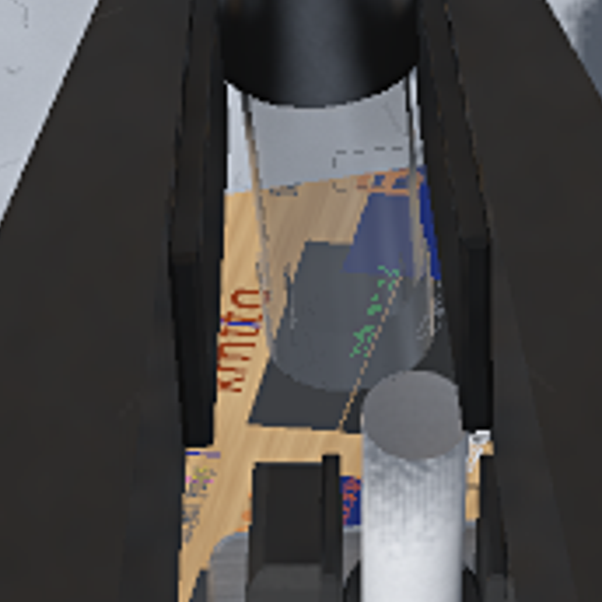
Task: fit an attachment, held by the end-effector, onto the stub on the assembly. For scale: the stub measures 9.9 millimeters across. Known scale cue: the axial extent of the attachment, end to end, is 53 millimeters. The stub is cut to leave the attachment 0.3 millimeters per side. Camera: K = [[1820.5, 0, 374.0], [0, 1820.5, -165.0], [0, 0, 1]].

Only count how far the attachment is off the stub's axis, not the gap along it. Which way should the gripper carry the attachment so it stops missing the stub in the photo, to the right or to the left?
It should carry it to the right.

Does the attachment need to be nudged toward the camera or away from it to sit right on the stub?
Toward it

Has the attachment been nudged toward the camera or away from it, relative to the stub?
Away from it

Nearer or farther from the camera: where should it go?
nearer

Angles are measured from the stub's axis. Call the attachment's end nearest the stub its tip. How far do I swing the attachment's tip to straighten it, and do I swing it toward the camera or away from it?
7°, away from the camera

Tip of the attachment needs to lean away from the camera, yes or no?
Yes

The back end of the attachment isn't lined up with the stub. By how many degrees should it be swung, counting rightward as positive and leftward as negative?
+4°

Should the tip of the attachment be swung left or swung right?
It should be swung left.

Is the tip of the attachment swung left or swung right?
It's swung right.
